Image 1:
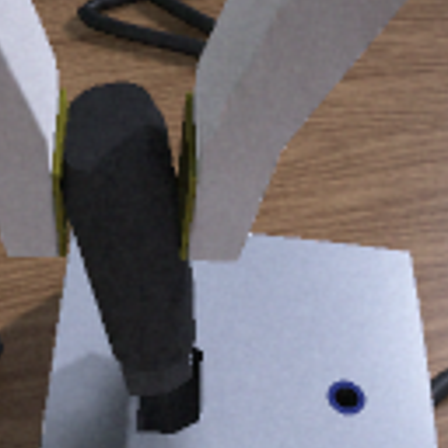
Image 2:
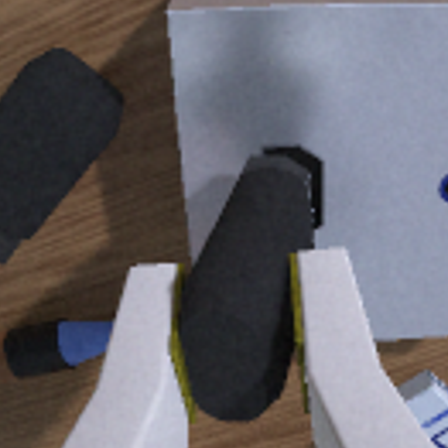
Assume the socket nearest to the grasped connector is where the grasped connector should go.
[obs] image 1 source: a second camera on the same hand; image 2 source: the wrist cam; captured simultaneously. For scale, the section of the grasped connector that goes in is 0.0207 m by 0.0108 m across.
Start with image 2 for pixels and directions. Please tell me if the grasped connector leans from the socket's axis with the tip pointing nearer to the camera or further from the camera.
Further
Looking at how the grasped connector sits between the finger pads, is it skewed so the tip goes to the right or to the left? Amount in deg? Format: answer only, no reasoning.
Right, 11 degrees
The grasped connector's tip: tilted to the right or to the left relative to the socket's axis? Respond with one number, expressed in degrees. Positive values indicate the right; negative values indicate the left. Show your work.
Tip at (283, 204)
30 mm back along its center line: (251, 293)
If it were straight, that would be at (289, 301)
The difference has a component of 37.0 px to the left
At about 6.4 px/mm, that's 37.0 / 6.4 = 5.8 mm
Its rear end leans asin(5.8 / 30) = 11° that way, so its tip points to the right
Final answer: +11
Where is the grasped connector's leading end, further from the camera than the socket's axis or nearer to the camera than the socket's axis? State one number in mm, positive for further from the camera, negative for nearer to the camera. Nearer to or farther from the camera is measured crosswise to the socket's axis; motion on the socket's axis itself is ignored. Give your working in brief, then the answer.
Image 2: tip at (283, 204), socket at (294, 194)
Image 1: tip at (161, 346), socket at (170, 382)
Let g be the gap along the axis, d the offset away from image 2's camera, and s the offset to the right in image 2
s ≈ -2.2 mm
In image 2 it looks 1.8 mm out along the axis: 0.49 g + 0.87 d + 0.01 s = 1.8
In image 1 it looks 6.2 mm out along the axis: 0.52 g - 0.85 d + 0.08 s = 6.2
Solving: g = 8.2 mm, d = -2.5 mm
Final answer: -2.5
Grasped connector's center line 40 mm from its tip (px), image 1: (120, 174)
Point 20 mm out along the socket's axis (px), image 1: (178, 319)
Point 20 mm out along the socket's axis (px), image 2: (299, 250)
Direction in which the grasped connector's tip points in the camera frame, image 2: [0.11, -0.44, 0.89]
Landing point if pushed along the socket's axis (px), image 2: (282, 184)
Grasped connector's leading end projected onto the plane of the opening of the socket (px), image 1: (158, 370)
